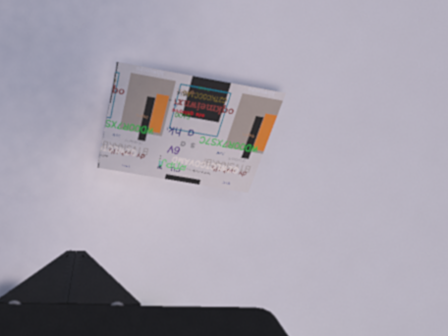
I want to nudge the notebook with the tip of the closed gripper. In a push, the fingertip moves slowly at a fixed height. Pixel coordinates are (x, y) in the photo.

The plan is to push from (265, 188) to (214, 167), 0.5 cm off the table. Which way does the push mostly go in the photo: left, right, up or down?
left

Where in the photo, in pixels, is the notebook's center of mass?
(185, 130)

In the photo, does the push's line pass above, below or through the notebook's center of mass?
Below it

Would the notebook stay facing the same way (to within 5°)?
No.
